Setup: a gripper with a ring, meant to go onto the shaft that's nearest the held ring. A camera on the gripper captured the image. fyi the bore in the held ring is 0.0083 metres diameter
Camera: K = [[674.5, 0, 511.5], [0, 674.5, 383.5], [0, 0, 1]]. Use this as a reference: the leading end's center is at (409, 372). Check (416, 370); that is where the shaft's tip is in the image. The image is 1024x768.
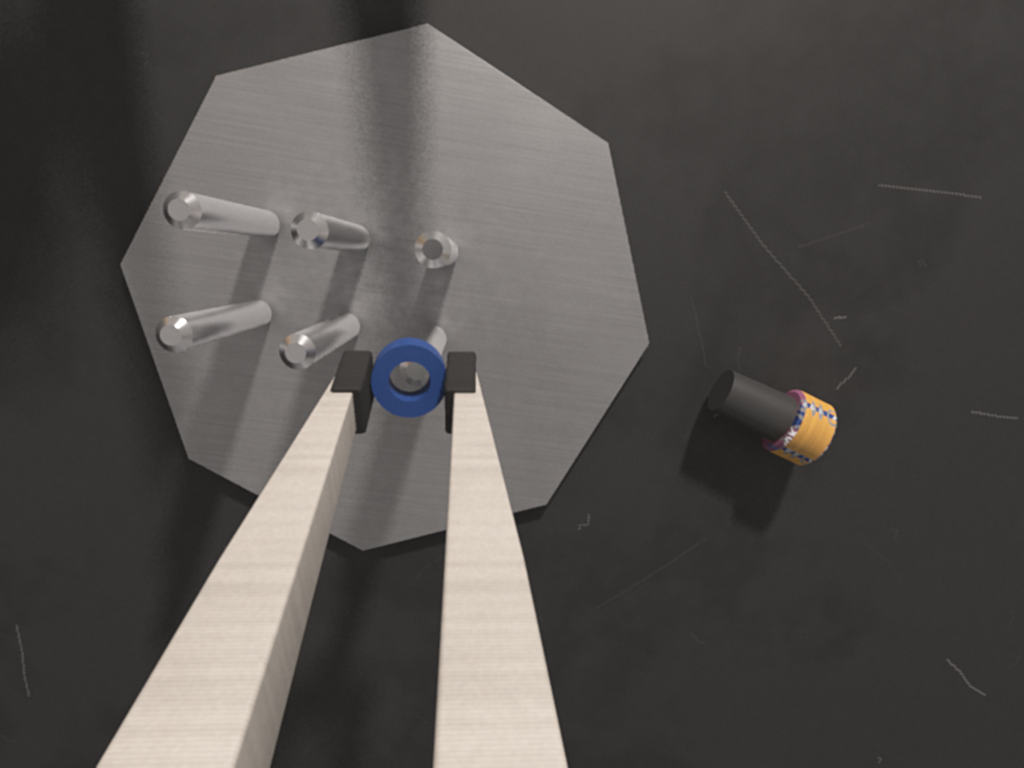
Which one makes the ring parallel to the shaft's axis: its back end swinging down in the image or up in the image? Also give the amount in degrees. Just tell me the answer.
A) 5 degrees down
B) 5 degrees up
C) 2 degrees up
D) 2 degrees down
B

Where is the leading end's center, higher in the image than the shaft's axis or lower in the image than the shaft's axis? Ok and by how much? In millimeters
0.2 mm lower

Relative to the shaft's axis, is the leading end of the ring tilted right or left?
left

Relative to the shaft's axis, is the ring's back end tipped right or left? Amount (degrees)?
5 degrees right
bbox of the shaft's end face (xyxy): [406, 360, 427, 380]
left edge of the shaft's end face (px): (406, 370)
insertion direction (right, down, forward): [-0.05, -0.18, 0.98]
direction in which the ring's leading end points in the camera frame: [-0.14, -0.27, 0.95]

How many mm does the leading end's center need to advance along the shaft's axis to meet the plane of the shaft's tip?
Unclear from nearly end-on: probably 0 to 10 mm. A look from the side would settle it.
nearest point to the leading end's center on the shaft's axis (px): (416, 371)
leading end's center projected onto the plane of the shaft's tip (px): (410, 371)
